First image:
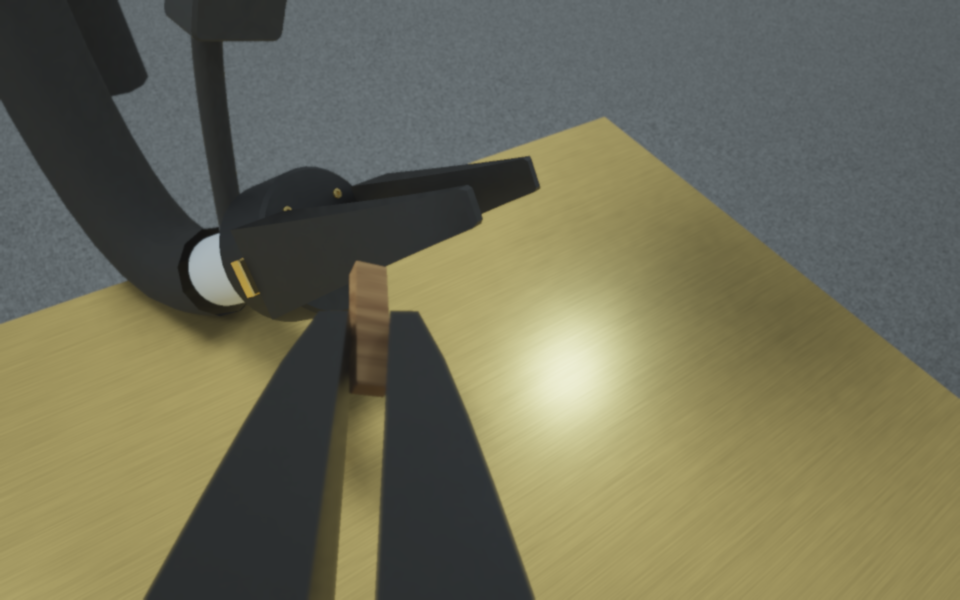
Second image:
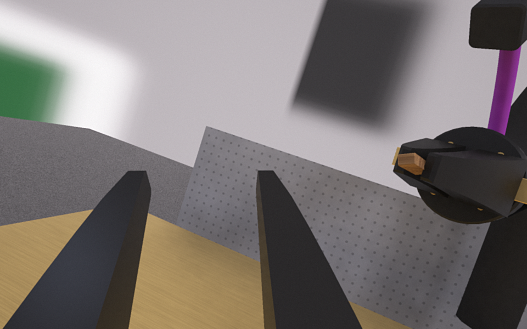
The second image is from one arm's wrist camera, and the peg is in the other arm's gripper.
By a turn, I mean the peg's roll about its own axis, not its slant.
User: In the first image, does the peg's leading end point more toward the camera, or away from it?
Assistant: Away

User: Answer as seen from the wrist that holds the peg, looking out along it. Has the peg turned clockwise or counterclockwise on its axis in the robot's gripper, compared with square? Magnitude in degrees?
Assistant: Clockwise, 22 degrees

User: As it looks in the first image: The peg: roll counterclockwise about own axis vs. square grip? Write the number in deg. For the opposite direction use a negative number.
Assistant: -22
